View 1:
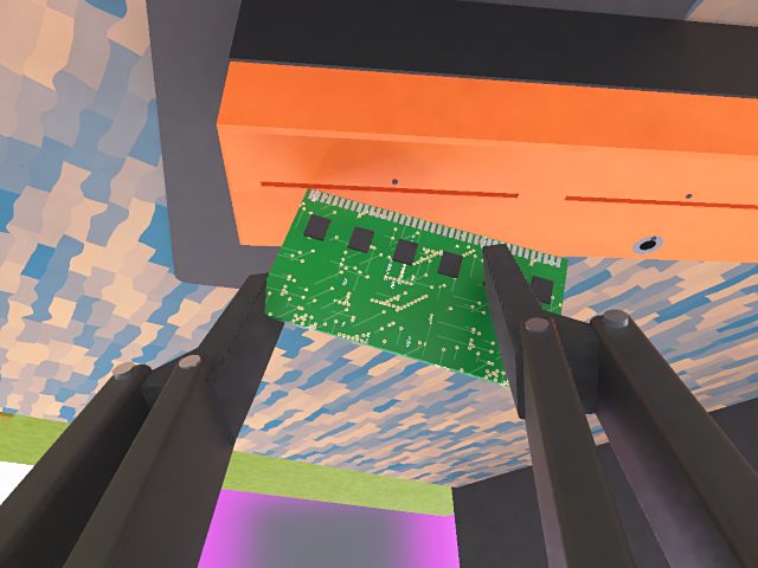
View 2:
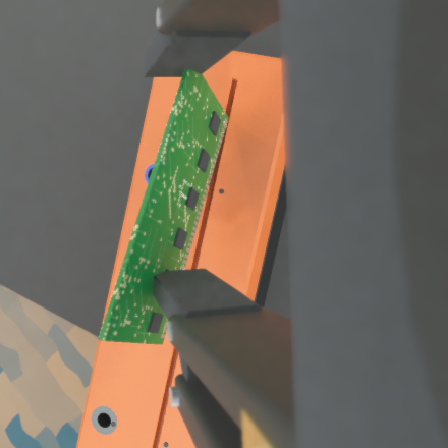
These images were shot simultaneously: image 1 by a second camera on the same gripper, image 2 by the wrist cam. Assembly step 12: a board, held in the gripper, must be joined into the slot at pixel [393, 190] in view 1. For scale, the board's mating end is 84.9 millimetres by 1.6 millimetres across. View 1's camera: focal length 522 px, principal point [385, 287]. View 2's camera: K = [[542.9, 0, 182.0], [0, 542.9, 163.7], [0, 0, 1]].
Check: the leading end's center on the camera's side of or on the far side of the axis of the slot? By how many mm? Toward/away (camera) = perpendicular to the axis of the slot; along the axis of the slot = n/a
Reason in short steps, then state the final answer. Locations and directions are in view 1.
View 1: leading end at [435, 224], slot at [393, 190]
View 2: leading end at [195, 225], slot at [211, 188]
Let g be the gap along the axis, d the offset away from view 1's camera, and s the offset to the right in view 1
s ≈ 12.6 mm
In view 1 it looks 11.3 mm out along the axis: 0.71 g + 0.7 d - 0.04 s = 11.3
In view 2 it looks 7.7 mm out along the axis: 0.24 g + 0.96 d + 0.17 s = 7.7
Solving: g = 14.5 mm, d = 2.2 mm
Answer: 2.2 mm to the far side
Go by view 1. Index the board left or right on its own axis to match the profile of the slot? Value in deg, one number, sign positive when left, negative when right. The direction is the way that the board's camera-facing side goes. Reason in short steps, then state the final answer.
Across its leading end, its midline runs from [314, 190] to [561, 258]
Matched to the slot, that would run from [313, 189] to [560, 259]
So it's rolled about 1° left
Answer: -1
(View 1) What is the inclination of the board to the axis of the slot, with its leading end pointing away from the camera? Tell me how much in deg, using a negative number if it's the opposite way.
-3
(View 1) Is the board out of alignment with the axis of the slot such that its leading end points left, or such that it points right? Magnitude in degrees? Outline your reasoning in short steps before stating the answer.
Leading end at [435, 224]
30 mm back along its center line: [412, 305]
If it were straight, that would be at [445, 304]
The difference has a component of 32.9 px left
At about 3.5 px/mm, that's 32.9 / 3.5 = 9.4 mm
Its back end leans asin(9.4 / 30) = 18° that way, so its leading end points right
Answer: 18 deg right
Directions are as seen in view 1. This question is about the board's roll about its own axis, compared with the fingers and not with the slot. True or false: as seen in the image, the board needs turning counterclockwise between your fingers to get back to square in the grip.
True
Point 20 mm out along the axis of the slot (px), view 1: [396, 237]
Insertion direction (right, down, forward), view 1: [-0.04, -0.83, 0.56]
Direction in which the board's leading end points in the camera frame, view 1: [0.27, -0.84, 0.47]
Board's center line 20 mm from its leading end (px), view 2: [177, 211]
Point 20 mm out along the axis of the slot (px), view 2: [197, 191]
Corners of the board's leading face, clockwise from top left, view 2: [223, 122], [227, 123], [164, 339], [160, 337]
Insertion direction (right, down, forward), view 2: [0.29, 0.01, 0.96]
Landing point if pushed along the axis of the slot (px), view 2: [205, 221]
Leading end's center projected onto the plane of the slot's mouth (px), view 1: [431, 191]
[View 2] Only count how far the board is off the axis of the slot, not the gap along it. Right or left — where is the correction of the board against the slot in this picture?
Right
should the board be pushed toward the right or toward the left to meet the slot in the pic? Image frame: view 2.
toward the right
